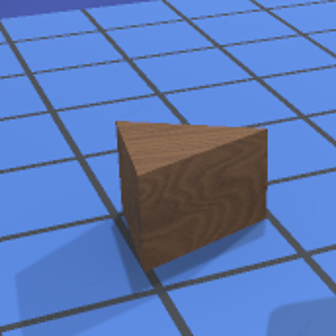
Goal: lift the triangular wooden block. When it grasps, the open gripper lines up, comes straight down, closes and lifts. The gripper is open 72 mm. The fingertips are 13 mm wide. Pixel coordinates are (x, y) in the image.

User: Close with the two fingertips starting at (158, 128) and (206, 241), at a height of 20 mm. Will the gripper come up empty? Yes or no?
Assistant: No
